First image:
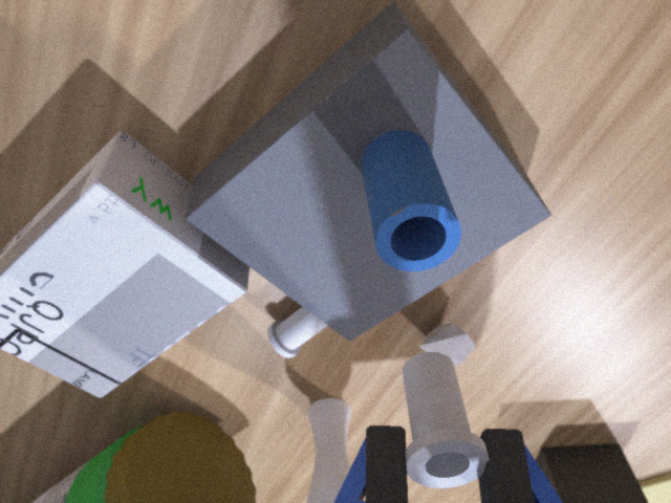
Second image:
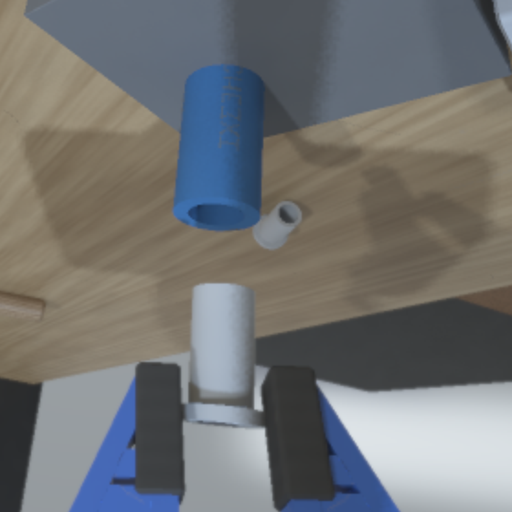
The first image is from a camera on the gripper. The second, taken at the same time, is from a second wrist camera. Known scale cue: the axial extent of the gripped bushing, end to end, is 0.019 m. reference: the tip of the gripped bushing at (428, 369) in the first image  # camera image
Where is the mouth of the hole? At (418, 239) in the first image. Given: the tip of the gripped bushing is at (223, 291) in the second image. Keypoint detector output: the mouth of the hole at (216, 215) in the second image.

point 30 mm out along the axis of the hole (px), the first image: (453, 362)
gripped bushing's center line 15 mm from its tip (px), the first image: (442, 442)
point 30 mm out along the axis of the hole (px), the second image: (205, 379)
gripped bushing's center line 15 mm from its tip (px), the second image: (221, 393)
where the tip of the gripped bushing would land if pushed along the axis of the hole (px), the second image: (229, 181)
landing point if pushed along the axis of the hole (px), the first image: (411, 297)
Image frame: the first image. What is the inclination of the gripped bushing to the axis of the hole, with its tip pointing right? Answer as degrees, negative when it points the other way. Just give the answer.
1
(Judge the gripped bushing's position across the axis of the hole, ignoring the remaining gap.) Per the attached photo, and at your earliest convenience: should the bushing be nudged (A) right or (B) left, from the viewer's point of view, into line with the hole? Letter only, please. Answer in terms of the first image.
A
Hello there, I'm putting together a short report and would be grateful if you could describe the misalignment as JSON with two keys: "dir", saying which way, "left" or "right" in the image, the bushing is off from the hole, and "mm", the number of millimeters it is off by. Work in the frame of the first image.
{"dir": "left", "mm": 4.2}
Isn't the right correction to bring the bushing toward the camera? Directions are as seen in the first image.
Yes
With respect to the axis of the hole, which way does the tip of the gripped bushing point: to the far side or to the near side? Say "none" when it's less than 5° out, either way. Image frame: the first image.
none
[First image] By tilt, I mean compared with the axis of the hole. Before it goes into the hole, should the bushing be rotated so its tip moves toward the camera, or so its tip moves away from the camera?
It should be rotated so its tip moves toward the camera.
